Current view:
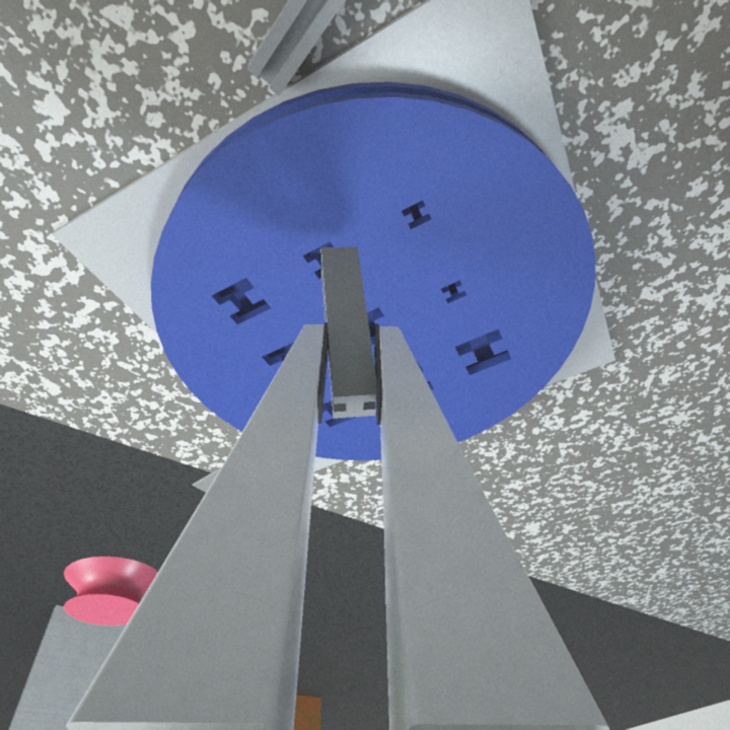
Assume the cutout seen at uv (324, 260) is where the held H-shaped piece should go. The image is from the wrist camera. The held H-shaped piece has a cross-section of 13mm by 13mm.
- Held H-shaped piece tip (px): (339, 260)
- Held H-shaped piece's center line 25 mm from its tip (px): (344, 313)
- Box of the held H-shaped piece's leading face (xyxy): [321, 246, 357, 273]
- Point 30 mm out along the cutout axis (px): (324, 303)
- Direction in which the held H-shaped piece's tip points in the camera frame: [-0.11, -0.83, 0.55]
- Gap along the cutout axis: 0.023 m
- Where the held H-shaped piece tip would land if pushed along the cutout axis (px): (337, 229)
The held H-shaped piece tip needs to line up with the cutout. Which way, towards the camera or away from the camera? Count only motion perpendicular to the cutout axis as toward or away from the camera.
Away
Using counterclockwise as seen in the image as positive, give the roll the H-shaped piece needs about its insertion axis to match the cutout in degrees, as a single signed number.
30
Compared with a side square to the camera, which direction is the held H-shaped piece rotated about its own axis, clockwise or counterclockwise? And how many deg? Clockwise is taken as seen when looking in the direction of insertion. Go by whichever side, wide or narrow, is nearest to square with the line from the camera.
6 degrees clockwise
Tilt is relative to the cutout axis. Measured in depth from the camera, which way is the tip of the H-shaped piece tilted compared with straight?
Toward the camera
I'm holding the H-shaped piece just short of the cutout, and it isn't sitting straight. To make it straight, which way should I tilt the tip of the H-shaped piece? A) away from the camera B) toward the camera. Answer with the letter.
A
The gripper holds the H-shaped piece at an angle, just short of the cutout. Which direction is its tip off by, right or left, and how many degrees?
Left, 3 degrees
